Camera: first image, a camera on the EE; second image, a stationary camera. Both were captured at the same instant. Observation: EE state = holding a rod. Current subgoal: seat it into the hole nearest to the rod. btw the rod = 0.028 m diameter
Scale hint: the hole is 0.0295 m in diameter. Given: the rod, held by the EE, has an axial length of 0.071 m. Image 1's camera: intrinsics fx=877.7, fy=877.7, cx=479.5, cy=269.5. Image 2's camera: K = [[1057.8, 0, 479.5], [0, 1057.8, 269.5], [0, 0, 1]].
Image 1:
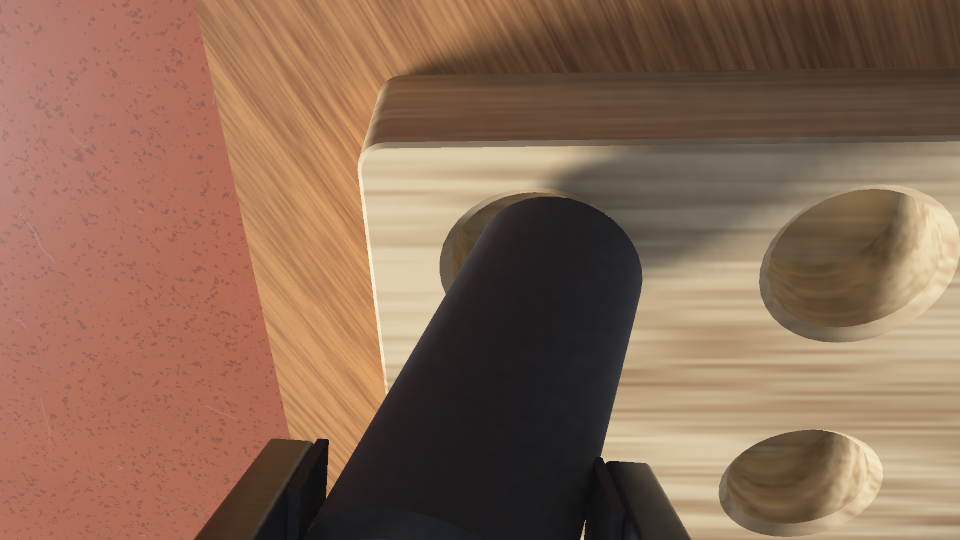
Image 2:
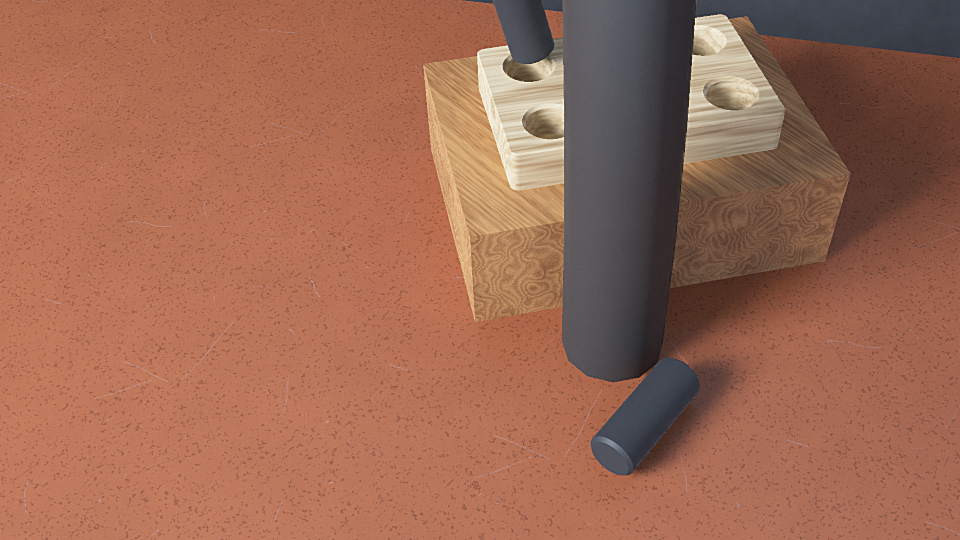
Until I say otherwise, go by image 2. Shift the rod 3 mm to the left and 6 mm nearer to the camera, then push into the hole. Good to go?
No. Tilt the rod's back end 15° to the right, pivoting on its tip. Then make that move, and guide it straight in.
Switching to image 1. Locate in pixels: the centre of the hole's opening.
[534, 270]
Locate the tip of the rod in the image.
[559, 266]
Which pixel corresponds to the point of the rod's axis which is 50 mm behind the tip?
[474, 476]
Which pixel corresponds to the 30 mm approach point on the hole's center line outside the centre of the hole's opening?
[537, 387]
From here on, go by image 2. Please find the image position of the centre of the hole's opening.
[529, 65]
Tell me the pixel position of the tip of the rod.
[533, 52]
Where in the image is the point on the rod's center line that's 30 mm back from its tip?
[520, 12]
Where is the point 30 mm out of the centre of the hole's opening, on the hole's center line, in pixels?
[528, 25]
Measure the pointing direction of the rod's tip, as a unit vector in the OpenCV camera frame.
[0.29, 0.66, 0.69]
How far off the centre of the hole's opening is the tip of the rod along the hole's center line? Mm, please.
6 mm
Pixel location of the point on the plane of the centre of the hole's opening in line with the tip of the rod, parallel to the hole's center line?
[533, 60]
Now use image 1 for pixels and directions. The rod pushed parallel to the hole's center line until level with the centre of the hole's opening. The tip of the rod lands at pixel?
[557, 246]
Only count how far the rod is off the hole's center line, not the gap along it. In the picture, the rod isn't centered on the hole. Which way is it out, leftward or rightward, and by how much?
Rightward, 4 mm
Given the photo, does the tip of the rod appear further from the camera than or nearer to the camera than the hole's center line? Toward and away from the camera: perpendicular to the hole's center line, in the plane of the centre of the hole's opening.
nearer
